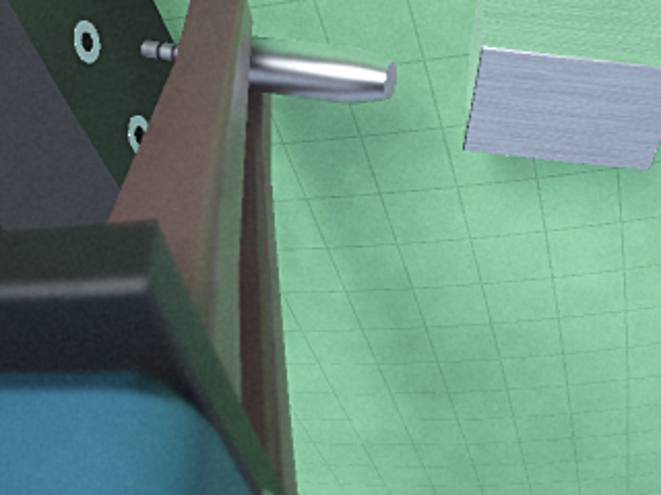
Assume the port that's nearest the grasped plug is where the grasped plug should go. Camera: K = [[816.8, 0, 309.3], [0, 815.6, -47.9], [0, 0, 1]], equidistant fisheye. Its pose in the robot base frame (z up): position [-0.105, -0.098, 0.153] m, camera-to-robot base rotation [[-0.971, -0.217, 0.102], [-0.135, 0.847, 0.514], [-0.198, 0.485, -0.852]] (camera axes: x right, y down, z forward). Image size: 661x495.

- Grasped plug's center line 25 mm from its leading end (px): [250, 63]
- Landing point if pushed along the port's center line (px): [104, 55]

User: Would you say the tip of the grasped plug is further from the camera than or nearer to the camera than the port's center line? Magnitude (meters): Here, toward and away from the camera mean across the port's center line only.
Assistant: 0.0052 m further

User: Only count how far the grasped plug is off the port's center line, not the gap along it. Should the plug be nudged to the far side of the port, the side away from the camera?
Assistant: No

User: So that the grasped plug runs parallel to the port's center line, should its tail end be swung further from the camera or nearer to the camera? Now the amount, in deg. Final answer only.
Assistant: 5° further

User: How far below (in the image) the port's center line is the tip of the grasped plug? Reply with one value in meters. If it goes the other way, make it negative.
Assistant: 0.0035

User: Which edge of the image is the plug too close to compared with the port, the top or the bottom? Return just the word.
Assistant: bottom
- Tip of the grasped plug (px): [144, 48]
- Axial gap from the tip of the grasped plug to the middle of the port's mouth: 0.0102 m

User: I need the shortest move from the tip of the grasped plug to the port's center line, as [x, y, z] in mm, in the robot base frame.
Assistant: [2.6, -4.9, 2.9]

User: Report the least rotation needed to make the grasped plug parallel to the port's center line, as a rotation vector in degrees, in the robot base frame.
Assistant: [6, -10, 10]

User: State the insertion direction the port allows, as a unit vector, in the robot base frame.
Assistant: [0.88, 0.47, 0.00]
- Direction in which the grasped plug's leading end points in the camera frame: [-0.91, -0.06, 0.42]
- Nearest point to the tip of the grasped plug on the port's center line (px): [127, 34]
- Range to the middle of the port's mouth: 17.1 cm
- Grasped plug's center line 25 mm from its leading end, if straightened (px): [252, 28]
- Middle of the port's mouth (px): [87, 41]
